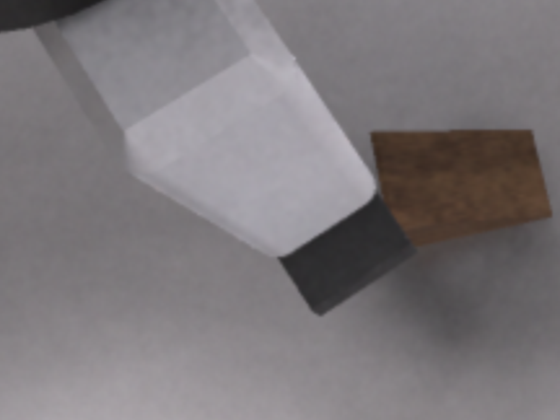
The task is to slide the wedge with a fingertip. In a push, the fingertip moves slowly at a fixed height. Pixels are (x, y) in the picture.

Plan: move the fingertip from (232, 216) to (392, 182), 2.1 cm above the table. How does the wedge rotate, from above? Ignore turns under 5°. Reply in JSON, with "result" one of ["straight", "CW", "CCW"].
{"result": "straight"}

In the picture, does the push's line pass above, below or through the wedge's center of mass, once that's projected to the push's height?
Through it
